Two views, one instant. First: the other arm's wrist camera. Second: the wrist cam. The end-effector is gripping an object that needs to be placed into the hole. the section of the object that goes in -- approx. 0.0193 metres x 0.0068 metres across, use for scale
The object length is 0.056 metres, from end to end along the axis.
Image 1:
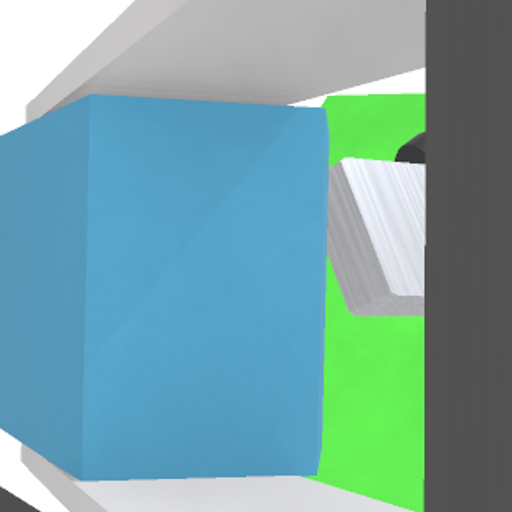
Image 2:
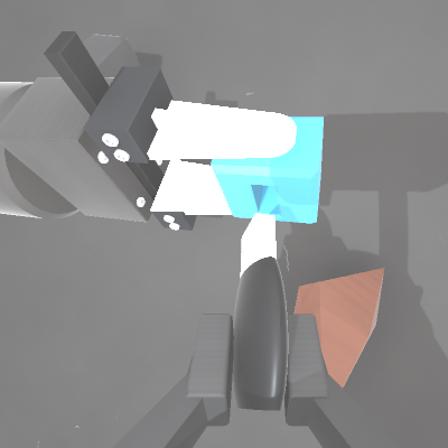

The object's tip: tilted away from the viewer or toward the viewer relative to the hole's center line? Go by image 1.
toward
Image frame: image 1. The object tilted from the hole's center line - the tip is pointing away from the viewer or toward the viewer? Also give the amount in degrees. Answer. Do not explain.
10.0° toward
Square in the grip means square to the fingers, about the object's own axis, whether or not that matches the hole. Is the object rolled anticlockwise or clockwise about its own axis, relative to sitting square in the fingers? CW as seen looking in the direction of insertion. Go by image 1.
clockwise
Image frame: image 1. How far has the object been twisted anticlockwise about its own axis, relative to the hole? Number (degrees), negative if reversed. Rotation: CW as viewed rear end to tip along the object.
-25.0
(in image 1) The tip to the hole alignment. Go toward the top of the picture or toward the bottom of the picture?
down
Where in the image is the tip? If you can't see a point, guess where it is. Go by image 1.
[344, 235]
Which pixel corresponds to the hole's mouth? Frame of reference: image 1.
[234, 296]
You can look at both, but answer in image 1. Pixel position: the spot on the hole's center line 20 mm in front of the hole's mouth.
[375, 298]
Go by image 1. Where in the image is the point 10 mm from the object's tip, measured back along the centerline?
[401, 238]
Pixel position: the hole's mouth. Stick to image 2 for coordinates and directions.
[265, 202]
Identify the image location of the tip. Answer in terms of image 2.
[257, 226]
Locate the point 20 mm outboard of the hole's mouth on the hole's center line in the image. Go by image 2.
[257, 246]
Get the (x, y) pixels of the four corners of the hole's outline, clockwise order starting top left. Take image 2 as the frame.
[249, 185], [274, 187], [279, 216], [258, 214]
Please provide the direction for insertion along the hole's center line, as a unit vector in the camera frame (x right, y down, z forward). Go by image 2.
[0.17, -0.86, 0.48]
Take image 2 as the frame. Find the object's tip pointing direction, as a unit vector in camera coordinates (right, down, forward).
[0.00, -0.86, 0.51]
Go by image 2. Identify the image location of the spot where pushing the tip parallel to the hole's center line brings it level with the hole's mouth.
[264, 191]
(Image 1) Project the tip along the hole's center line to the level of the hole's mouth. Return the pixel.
[233, 232]
